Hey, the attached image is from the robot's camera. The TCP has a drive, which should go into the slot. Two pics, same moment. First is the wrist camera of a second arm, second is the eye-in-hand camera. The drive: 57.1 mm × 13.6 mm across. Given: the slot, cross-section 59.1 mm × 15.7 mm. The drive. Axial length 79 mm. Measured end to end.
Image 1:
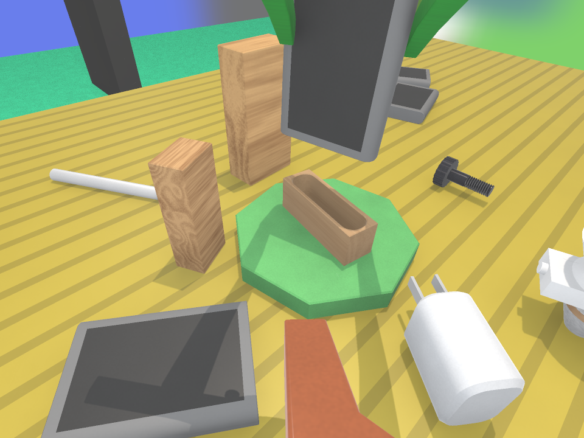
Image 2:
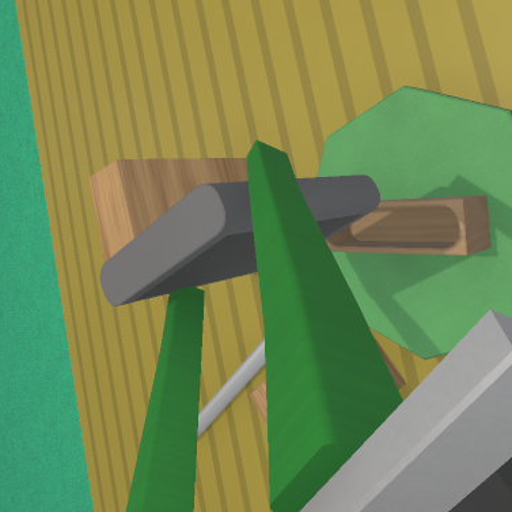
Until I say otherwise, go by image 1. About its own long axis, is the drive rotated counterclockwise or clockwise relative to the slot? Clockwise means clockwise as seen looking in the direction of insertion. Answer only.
counterclockwise
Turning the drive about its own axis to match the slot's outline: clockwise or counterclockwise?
clockwise
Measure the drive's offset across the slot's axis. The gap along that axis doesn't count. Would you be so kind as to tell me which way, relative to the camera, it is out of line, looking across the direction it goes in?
Away from the camera
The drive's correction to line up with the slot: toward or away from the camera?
Toward
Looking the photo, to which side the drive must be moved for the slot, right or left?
Right
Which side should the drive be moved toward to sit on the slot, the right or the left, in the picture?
right
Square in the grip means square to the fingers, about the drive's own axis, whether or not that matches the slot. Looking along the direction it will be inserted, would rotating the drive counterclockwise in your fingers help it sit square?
Yes
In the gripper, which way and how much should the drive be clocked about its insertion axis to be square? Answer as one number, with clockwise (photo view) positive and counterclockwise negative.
-22°
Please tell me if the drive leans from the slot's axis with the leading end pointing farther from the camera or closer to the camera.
farther
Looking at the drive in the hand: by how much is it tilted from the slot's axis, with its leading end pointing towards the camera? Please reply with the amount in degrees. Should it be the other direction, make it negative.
-2
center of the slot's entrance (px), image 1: (326, 198)
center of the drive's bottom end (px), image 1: (327, 142)
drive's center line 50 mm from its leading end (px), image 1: (341, 44)
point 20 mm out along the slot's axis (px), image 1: (330, 169)
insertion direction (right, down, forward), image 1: [-0.03, 0.76, 0.65]
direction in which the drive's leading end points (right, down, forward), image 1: [-0.05, 0.73, 0.68]
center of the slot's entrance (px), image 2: (384, 227)
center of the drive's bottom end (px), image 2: (316, 223)
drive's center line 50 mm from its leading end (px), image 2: (227, 238)
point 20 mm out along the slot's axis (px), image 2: (356, 232)
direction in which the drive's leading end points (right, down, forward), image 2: [0.68, -0.04, 0.74]
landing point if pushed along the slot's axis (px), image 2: (360, 217)
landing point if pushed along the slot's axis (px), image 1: (322, 187)
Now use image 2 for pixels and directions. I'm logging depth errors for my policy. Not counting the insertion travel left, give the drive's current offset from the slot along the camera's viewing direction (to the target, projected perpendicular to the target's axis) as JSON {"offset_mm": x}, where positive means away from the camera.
{"offset_mm": 9.7}
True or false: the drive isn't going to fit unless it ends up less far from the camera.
True
